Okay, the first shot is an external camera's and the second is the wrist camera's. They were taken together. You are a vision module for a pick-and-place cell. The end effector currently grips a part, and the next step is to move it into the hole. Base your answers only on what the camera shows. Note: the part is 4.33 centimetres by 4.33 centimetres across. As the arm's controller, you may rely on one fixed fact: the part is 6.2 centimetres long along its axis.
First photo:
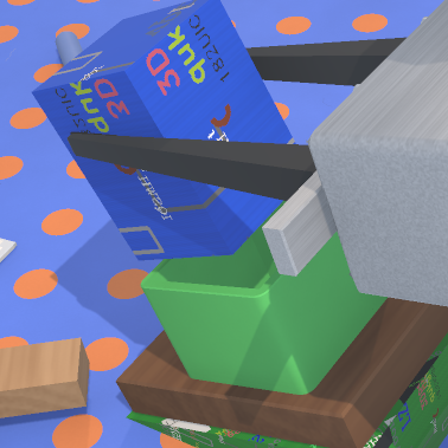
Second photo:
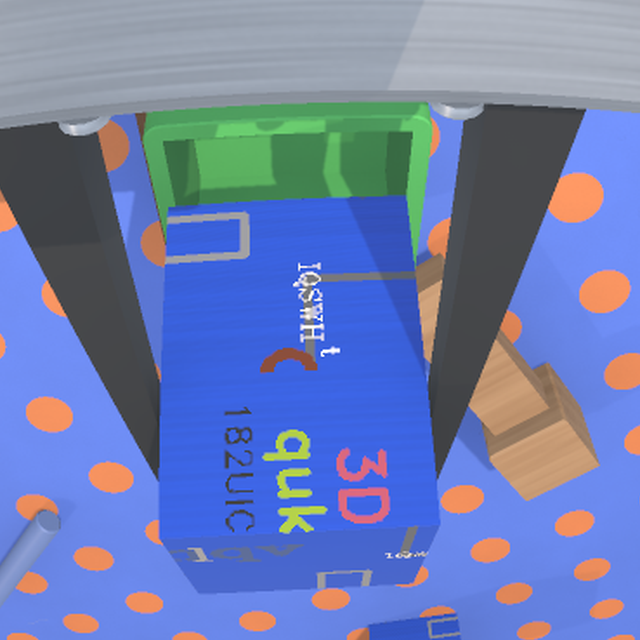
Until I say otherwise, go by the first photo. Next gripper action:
Tilt the part's back end 4° to the right and 4° toward the viewer, pivoting on its leading end. Shift the part 3 mm to the right and 4 mm toward the viewer. Then push it straight in.
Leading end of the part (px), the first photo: x=224, y=216
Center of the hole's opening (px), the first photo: x=245, y=239
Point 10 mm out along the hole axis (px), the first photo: x=232, y=213
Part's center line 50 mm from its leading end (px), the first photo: x=144, y=78
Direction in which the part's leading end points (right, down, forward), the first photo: [0.43, 0.77, 0.47]
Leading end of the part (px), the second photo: x=290, y=263
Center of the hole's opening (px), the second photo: x=291, y=216
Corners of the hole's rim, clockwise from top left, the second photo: x=162, y=141, x=413, y=131, x=397, y=282, x=193, y=290
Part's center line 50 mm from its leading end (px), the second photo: x=300, y=499
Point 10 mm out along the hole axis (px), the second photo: x=292, y=253
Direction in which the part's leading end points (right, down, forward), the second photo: [-0.06, -0.96, 0.28]
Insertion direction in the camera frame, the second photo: [-0.05, -0.92, 0.38]
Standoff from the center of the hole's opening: 9 mm
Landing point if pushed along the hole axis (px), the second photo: x=290, y=232
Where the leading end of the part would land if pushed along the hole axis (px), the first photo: x=234, y=238

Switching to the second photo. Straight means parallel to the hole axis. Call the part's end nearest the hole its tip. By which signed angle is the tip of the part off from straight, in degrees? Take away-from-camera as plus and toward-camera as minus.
-6°

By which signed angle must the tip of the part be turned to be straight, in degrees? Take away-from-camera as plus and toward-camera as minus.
+6°
